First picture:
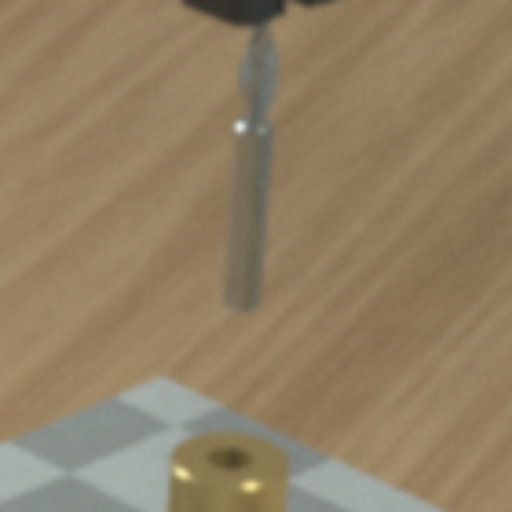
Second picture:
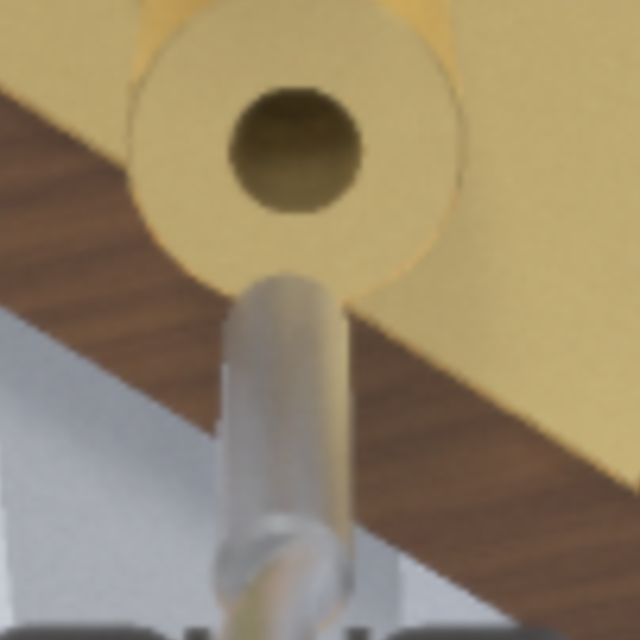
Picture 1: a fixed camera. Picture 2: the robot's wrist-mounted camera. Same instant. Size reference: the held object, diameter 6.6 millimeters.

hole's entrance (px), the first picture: (229, 458)
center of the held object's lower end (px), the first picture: (241, 305)
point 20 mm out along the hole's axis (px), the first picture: (237, 352)
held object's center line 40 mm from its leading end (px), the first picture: (257, 77)
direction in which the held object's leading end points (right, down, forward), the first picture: [-0.03, 0.83, 0.55]
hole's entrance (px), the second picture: (295, 151)
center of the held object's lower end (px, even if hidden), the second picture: (287, 327)
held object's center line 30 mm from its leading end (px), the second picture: (283, 562)
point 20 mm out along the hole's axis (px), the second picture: (296, 267)
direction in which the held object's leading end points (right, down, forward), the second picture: [0.00, -0.50, 0.87]
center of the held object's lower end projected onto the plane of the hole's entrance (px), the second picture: (287, 155)
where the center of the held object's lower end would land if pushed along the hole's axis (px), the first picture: (231, 456)
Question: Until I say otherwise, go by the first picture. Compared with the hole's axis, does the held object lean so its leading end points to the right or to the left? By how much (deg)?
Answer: 0°
